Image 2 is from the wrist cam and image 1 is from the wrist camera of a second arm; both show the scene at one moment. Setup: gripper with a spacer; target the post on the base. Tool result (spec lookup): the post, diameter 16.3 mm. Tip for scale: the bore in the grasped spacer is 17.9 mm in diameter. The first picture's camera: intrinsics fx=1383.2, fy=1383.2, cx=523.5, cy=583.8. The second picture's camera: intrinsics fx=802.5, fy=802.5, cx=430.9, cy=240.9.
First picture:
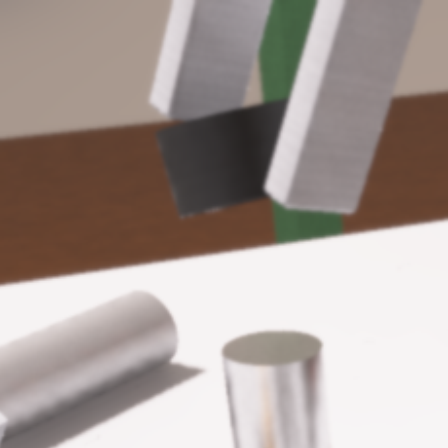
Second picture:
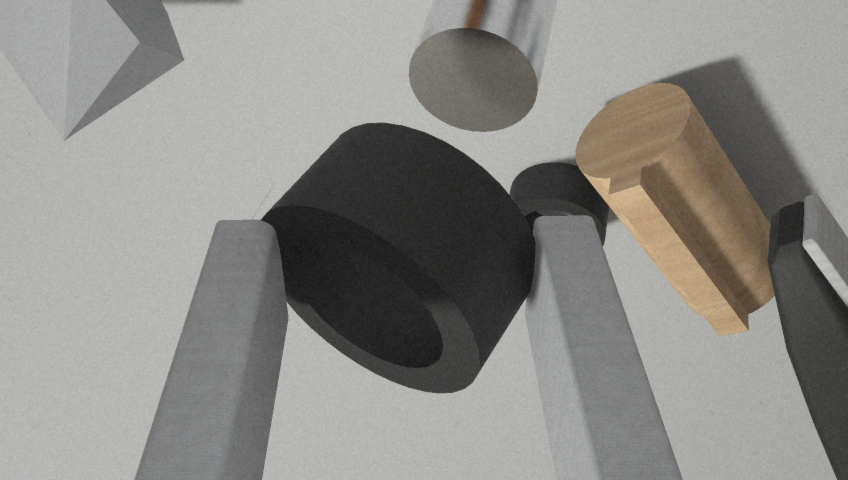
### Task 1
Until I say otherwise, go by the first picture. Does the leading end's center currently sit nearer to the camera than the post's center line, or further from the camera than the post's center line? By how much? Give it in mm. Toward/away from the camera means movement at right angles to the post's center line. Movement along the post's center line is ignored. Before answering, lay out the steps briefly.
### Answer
The first picture: leading end at [262, 198], post at [272, 347]
The second picture: leading end at [429, 220], post at [472, 83]
Let g be the gap along the axis, d the offset away from the first picture's camera, and s the offset to the right in the first picture
s ≈ 0.9 mm
In the first picture it looks 22.4 mm out along the axis: 0.94 g + 0.35 d = 22.4
In the second picture it looks -0.2 mm across the axis (right is positive): -0.92 d + 0.39 s = -0.2
Solving: g = 23.6 mm, d = 0.6 mm
Final answer: 0.6 mm further
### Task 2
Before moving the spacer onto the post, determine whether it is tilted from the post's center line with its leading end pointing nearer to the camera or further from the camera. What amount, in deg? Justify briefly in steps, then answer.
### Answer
If it were straight, the spacer would be seen about 75° from end-on
It's seen about 90° from end-on
Its rear end leans 90 - 75 = 15° further from the camera, so its leading end points nearer to the camera
Final answer: 15° nearer
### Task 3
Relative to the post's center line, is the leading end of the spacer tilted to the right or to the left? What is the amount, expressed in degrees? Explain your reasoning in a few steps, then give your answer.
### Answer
Leading end at [262, 198]
10 mm back along its center line: [244, 131]
If it were straight, that would be at [255, 131]
The difference has a component of 11.5 px to the left
At about 6.77 px/mm, that's 11.5 / 6.77 = 1.7 mm
Its rear end leans asin(1.7 / 10) = 10° that way, so its leading end points to the right
Final answer: 10° right
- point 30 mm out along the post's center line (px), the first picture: [252, 157]
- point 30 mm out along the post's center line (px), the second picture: [415, 273]
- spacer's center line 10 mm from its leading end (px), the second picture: [377, 287]
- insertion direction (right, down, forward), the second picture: [0.22, -0.76, 0.61]
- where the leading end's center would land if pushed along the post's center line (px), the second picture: [472, 76]
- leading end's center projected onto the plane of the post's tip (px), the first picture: [277, 345]
